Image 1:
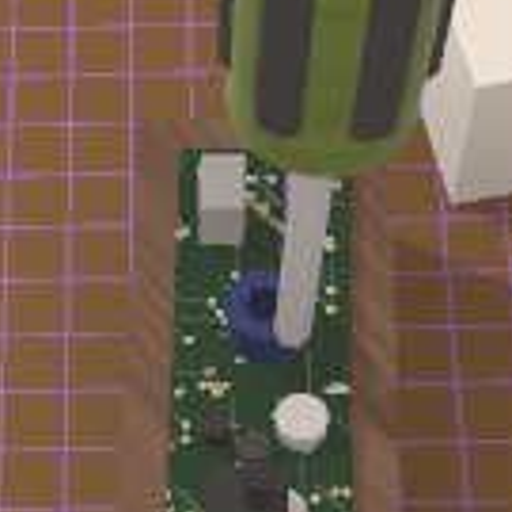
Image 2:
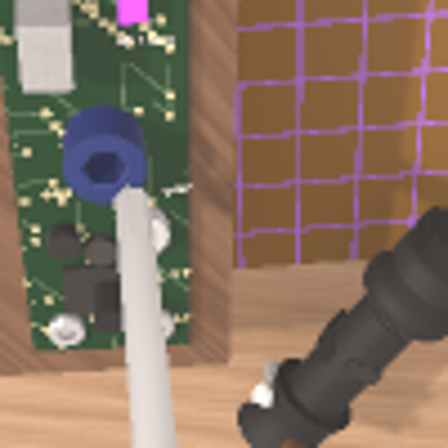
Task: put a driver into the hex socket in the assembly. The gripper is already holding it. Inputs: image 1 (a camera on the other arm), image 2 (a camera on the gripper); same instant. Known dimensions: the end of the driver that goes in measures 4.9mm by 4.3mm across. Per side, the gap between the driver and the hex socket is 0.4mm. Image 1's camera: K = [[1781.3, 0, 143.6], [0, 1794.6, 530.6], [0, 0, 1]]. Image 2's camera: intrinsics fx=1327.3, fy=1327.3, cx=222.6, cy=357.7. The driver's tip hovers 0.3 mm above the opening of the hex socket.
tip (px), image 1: [292, 333]
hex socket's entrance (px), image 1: [266, 303]
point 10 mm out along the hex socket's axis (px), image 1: [269, 262]
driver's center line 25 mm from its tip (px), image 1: [304, 235]
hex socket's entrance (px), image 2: [104, 170]
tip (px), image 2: [132, 198]
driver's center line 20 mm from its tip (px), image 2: [141, 302]
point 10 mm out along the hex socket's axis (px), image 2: [106, 216]
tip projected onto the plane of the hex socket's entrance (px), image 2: [132, 196]
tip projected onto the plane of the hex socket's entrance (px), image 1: [292, 334]
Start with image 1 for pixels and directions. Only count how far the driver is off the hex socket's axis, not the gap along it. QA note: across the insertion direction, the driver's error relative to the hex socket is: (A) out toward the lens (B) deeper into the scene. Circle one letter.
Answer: A
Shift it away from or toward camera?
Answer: Away
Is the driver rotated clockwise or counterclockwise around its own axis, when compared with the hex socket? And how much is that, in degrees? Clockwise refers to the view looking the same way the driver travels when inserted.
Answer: Can't tell exactly from this view: somewhere between 32.0 degrees clockwise and 3.0 degrees clockwise. I'd look again from closer, or from another side.
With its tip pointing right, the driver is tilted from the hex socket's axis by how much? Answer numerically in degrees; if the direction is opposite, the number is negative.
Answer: -1.1
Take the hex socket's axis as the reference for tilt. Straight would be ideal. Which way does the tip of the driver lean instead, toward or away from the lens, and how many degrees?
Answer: Away from the lens, 3.0°
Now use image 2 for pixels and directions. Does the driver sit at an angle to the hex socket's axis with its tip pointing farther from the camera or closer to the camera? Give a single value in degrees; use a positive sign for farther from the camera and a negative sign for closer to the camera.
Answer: -3.1
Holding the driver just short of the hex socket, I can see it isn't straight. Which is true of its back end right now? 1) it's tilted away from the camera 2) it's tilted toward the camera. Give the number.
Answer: 1
